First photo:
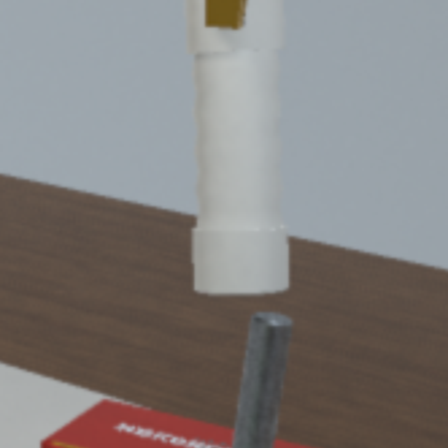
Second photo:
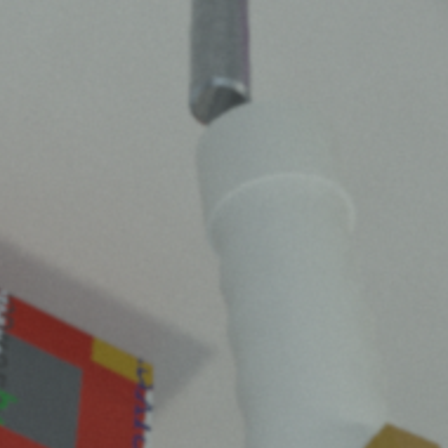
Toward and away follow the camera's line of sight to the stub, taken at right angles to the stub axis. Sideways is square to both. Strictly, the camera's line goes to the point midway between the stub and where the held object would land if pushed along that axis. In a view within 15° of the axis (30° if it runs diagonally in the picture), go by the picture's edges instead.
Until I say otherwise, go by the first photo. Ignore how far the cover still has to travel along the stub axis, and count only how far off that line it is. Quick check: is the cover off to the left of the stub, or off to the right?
It's off to the left.

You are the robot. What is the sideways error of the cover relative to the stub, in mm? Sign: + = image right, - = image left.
-5.4 mm

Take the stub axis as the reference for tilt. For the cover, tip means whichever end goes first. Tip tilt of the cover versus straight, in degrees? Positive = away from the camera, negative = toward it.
-6°

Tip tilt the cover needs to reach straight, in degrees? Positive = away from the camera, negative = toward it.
+6°

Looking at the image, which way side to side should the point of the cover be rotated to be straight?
Left

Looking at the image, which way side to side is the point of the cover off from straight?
Right

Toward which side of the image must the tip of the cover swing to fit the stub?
Left

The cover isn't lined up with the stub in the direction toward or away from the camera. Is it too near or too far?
Too far

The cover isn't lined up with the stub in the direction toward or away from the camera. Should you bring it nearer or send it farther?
Nearer
